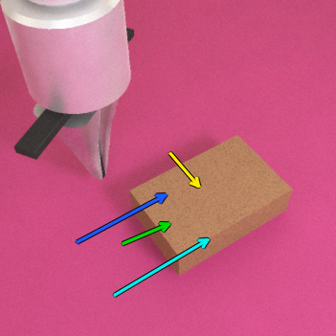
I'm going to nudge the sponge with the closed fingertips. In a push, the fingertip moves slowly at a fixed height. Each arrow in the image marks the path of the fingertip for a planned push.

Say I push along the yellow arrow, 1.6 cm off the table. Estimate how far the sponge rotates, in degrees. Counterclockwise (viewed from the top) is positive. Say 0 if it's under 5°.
0
